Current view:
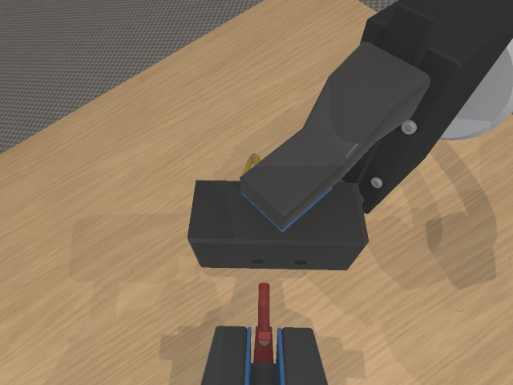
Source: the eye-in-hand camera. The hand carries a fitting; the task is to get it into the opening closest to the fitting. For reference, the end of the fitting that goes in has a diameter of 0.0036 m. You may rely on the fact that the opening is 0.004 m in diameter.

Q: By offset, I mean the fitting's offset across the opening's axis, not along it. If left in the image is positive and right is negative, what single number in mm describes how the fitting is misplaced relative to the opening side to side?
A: -2.2 mm
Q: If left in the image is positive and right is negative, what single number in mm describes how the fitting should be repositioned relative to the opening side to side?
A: +2.2 mm
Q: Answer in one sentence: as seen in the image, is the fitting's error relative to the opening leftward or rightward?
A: Its error is rightward.
